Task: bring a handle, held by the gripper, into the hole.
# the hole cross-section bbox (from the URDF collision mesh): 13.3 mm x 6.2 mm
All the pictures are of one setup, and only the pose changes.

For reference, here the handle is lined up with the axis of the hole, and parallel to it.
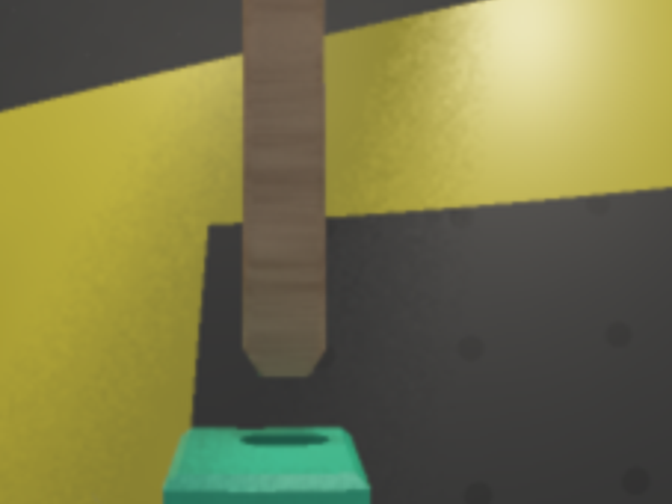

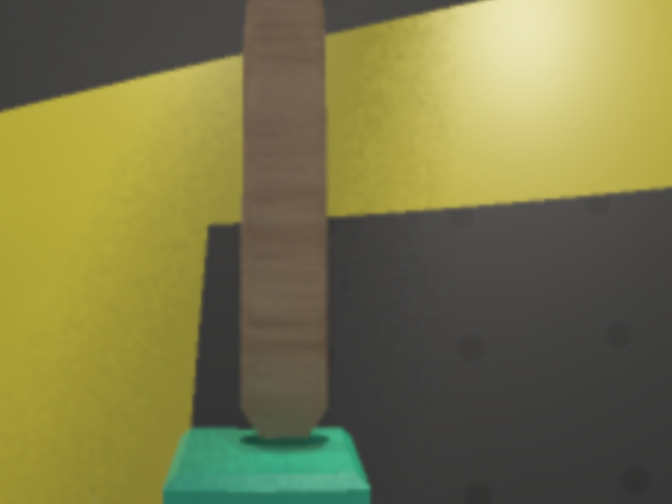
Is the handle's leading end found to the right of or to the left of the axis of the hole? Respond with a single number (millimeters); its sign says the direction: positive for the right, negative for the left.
0
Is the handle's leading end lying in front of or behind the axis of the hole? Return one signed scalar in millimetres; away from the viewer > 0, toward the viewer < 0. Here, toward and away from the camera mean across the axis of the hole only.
-5
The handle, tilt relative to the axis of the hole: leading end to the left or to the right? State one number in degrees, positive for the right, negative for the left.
0
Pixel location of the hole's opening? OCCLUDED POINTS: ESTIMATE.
(285, 439)

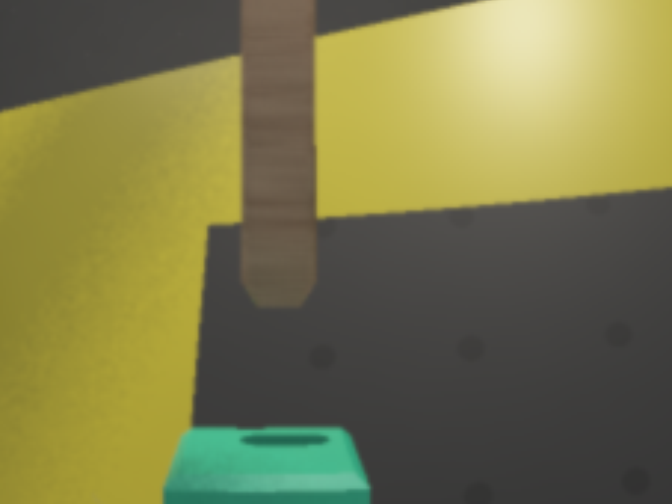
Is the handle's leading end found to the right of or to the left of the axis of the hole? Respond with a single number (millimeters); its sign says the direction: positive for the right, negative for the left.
-1
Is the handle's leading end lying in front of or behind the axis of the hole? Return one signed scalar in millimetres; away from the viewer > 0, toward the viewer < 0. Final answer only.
+12
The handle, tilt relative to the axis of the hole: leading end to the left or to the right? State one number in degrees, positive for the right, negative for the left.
0
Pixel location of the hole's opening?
(285, 439)

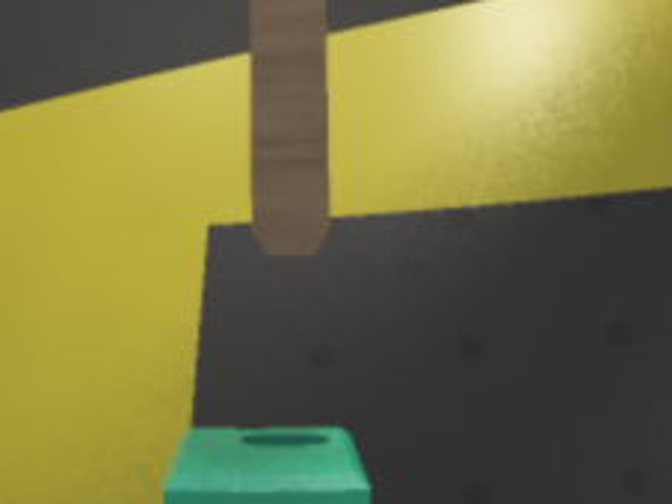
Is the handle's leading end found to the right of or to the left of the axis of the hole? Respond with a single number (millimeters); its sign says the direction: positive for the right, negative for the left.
+1
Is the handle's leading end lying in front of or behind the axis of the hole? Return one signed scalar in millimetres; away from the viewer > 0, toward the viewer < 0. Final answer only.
+2
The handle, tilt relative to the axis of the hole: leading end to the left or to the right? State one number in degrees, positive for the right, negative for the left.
0
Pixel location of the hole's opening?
(285, 439)
